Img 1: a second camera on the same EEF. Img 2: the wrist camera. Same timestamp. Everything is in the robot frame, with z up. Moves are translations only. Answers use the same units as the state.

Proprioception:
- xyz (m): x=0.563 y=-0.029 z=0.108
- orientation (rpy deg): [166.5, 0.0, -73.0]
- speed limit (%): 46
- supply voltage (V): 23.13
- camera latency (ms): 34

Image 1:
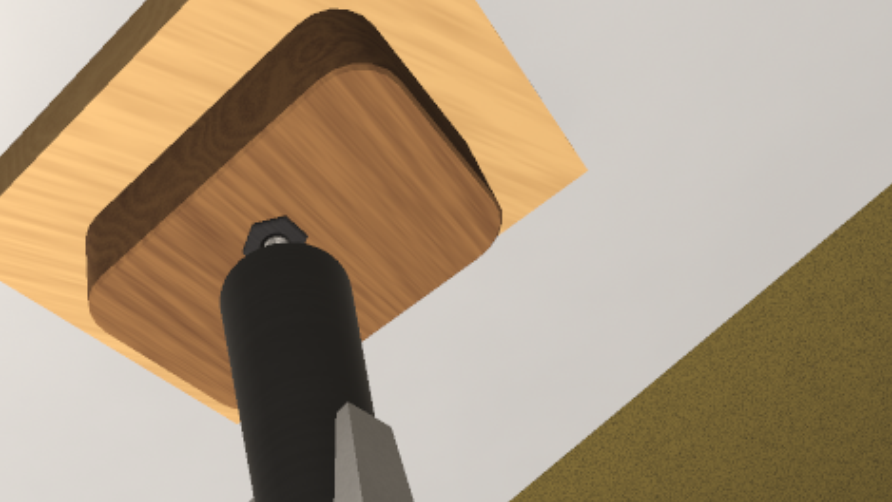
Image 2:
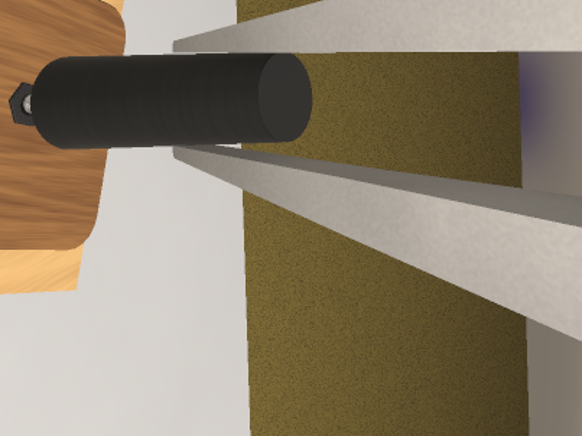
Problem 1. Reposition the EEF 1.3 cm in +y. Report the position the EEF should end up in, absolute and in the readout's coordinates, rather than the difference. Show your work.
Now at x=0.563 y=-0.029 z=0.108
Move by x=0.000 y=0.013 z=0.000
x: 0.563 + 0.000 = 0.563
y: -0.029 + 0.013 = -0.016
z: 0.108 + 0.000 = 0.108
So: x=0.563 y=-0.016 z=0.108
